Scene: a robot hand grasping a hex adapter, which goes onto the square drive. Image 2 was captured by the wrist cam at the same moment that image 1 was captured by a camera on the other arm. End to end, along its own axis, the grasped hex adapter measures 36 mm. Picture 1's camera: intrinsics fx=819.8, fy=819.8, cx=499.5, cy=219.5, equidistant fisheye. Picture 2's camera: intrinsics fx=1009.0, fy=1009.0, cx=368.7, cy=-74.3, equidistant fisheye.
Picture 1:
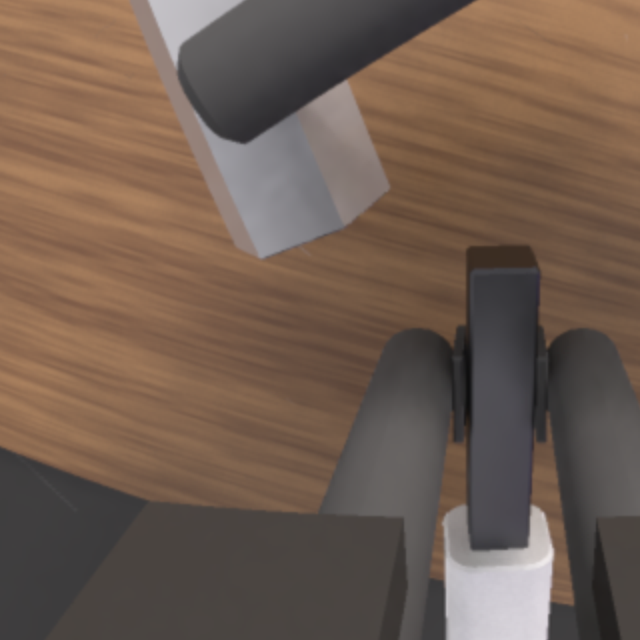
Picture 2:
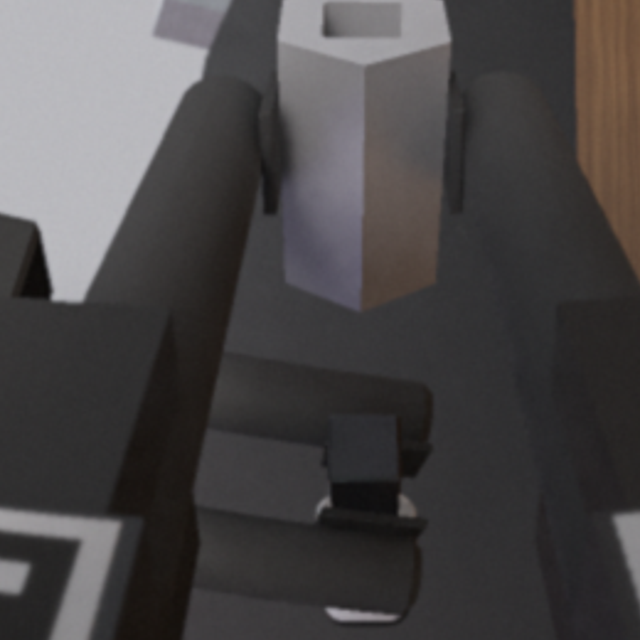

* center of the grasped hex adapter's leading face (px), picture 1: (312, 220)
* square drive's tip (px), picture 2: (364, 446)
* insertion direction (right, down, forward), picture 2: [0.00, 0.76, 0.65]
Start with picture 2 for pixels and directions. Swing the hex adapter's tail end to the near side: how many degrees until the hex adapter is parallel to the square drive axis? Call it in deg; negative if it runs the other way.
20
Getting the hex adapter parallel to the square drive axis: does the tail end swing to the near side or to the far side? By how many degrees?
20° to the near side
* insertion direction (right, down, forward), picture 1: [-0.02, 0.94, 0.33]
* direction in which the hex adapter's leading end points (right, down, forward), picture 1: [0.33, 0.89, 0.32]
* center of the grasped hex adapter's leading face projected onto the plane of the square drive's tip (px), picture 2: (360, 278)
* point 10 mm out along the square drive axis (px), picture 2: (363, 419)
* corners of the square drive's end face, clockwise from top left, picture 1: (469, 246), (528, 244), (536, 267), (473, 268)
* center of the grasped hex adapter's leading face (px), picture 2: (360, 258)
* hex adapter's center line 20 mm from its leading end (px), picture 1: (253, 81)
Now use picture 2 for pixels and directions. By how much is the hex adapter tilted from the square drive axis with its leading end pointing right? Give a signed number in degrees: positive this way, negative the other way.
-1
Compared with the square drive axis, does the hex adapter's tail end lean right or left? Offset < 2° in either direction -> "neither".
neither
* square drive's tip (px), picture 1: (502, 256)
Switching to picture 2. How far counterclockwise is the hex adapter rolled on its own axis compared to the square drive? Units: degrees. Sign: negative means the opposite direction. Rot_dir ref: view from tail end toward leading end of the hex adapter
0
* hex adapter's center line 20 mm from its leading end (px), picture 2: (361, 136)
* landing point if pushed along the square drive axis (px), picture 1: (315, 261)
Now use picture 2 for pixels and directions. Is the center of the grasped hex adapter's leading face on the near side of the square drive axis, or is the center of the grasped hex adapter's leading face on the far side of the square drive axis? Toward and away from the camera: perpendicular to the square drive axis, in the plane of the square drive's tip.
far side
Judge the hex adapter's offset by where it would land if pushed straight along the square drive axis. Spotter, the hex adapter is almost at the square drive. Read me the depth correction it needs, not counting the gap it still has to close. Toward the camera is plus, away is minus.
+25.5 mm
